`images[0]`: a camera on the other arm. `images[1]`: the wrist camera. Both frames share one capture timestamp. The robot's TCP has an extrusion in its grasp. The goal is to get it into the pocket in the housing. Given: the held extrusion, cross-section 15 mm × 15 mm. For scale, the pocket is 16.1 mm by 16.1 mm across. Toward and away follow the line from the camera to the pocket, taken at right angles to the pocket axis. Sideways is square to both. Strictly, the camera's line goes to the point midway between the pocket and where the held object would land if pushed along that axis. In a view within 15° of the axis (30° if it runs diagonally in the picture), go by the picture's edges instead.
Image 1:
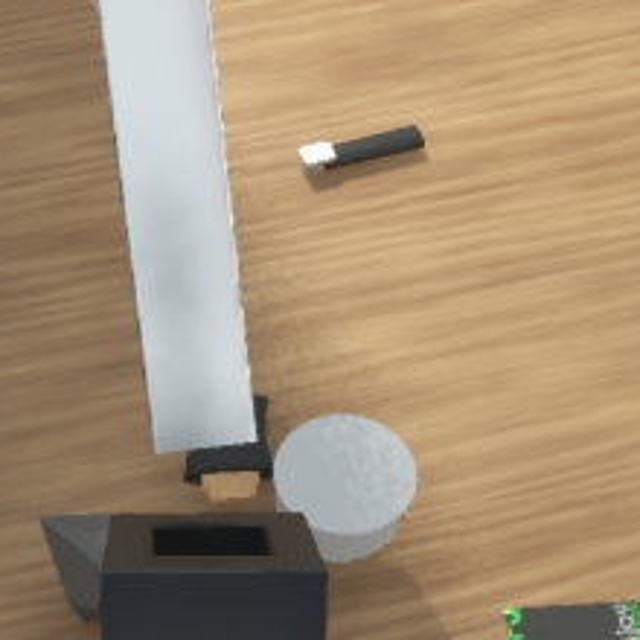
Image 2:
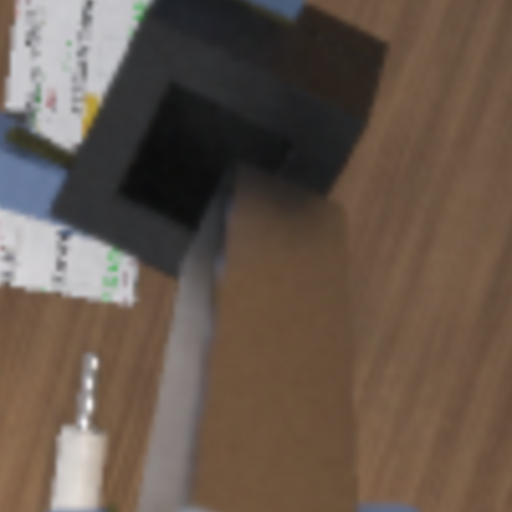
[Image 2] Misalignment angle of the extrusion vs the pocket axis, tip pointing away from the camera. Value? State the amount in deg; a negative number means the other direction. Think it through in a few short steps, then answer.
Tip at (264, 238)
50 mm back along its center line: (252, 401)
If it were straight, that would be at (197, 435)
The difference has a component of 49.6 px towards the camera
At about 9.26 px/mm, that's 49.6 / 9.26 = 5.4 mm
Its rear end leans asin(5.4 / 50) = 6° that way, so its tip points away from the camera
=> 6

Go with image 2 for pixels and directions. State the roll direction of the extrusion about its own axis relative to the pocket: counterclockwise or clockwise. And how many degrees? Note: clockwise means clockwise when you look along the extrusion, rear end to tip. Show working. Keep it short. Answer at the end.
Across its tip, its midline runs from (206, 212) to (323, 264)
Matched to the pocket, that would run from (206, 210) to (322, 265)
So it's rolled about 2° counterclockwise
=> counterclockwise, 2°

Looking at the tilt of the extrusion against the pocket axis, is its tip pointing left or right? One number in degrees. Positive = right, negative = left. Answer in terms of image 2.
-4
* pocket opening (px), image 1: (210, 538)
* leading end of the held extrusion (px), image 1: (202, 440)
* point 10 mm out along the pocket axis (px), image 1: (210, 469)
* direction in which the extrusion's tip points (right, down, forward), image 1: [0.11, 0.97, 0.20]
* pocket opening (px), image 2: (204, 171)
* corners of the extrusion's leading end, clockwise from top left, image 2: (232, 156), (350, 208), (296, 318), (180, 267)
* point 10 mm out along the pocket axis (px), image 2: (191, 201)
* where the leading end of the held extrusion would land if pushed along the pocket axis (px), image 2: (277, 200)
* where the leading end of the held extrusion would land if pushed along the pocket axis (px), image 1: (202, 521)

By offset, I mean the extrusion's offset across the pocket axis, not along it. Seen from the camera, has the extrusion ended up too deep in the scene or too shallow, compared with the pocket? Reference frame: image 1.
Too deep

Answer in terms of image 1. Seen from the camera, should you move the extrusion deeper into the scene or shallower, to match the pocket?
Shallower

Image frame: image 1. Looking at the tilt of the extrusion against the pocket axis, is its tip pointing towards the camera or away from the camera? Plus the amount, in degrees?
towards, 3°

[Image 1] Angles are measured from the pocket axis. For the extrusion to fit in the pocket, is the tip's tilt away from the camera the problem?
No
